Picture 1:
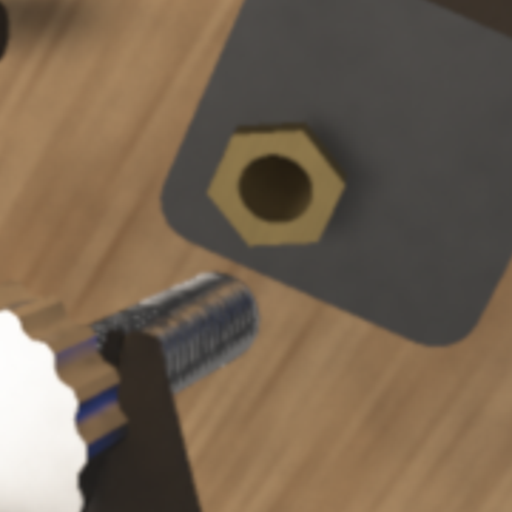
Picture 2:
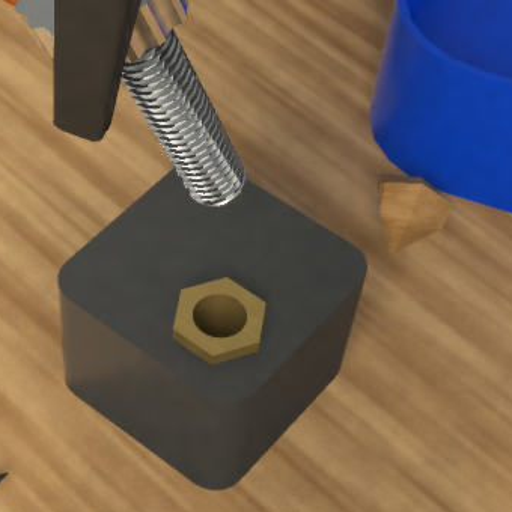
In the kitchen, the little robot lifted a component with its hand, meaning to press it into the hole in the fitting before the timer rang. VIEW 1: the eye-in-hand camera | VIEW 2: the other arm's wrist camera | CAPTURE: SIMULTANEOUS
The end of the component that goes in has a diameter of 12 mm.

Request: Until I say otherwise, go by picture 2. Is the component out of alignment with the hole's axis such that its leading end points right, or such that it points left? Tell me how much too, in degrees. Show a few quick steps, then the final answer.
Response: Leading end at (218, 182)
30 mm back along its center line: (166, 88)
If it were straight, that would be at (230, 64)
The difference has a component of 61.3 px left
At about 5.69 px/mm, that's 61.3 / 5.69 = 10.8 mm
Its back end leans asin(10.8 / 30) = 21° that way, so its leading end points right
=> right, 21°
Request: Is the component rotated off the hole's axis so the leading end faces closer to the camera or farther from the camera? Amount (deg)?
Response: farther, 10°
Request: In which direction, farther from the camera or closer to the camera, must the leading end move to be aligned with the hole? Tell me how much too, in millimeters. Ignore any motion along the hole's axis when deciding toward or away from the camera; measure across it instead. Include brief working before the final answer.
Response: Picture 2: leading end at (218, 182), hole at (219, 315)
Picture 1: leading end at (220, 315), hole at (275, 189)
Let g be the gap along the axis, d the offset away from picture 2's camera, and s the offset to the right in picture 2
s ≈ -3.4 mm
In picture 2 it looks 25.9 mm out along the axis: 0.6 g + 0.8 d + 0.01 s = 25.9
In picture 1 it looks 17.9 mm out along the axis: 0.49 g - 0.42 d + 0.77 s = 17.9
Solving: g = 42.4 mm, d = 0.6 mm
=> closer, 0.6 mm
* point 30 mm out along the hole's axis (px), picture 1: (240, 288)
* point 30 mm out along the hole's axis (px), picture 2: (230, 227)
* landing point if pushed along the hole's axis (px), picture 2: (205, 312)
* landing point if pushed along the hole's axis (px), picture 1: (273, 169)
